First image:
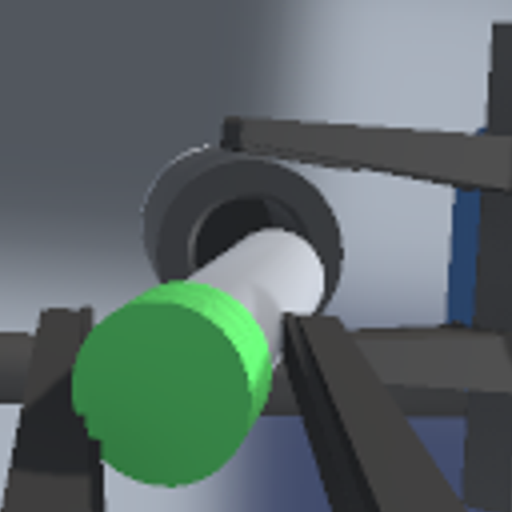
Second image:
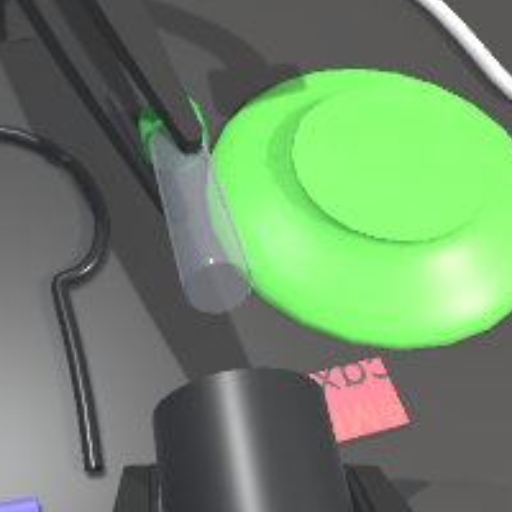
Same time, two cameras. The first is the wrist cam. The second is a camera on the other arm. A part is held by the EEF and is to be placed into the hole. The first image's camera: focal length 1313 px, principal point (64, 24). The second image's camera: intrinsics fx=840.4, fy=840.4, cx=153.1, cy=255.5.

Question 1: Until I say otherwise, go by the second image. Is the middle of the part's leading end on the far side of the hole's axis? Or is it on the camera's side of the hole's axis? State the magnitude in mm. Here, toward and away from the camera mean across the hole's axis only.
Far side, 0.4 mm

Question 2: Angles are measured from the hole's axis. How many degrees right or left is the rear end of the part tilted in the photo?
4° left.

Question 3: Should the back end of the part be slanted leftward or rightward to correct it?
It should be slanted rightward.

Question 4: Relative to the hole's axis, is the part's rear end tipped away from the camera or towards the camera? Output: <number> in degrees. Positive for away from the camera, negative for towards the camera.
18

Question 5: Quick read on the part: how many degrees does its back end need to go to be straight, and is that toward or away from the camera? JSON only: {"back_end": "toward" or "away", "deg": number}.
{"back_end": "toward", "deg": 18}
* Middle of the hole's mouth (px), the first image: (250, 253)
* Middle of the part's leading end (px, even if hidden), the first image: (276, 277)
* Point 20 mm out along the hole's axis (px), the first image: (274, 276)
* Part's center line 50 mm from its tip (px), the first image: (195, 358)
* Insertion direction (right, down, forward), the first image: [-0.01, 0.03, 1.00]
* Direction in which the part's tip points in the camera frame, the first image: [0.30, 0.04, 0.95]
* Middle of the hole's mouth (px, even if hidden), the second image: (238, 410)
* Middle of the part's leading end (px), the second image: (219, 288)
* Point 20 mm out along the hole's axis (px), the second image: (219, 302)
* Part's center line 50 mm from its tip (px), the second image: (178, 150)
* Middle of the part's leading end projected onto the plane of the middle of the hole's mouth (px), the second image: (241, 411)
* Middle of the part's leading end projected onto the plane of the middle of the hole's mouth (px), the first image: (247, 250)

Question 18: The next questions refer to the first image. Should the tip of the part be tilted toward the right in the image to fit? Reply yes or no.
no

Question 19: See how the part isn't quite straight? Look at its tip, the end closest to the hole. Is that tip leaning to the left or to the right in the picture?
Right
